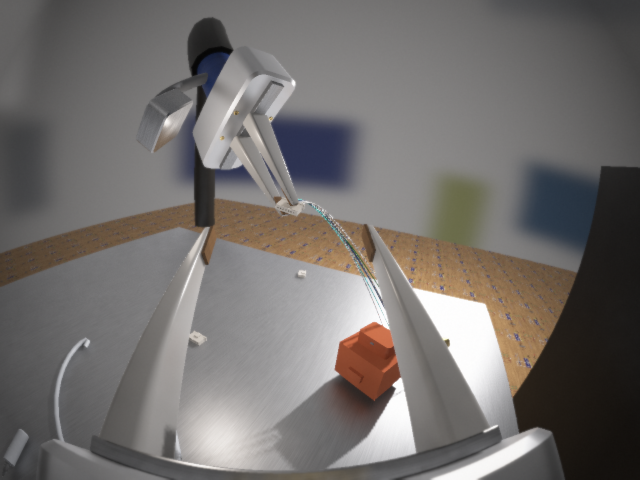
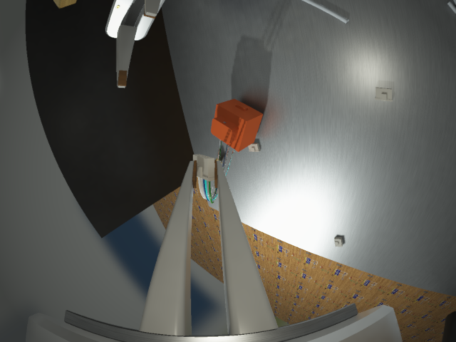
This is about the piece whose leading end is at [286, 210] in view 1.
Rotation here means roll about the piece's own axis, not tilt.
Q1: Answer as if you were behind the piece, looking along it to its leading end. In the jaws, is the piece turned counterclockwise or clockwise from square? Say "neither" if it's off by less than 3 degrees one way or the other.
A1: Clockwise
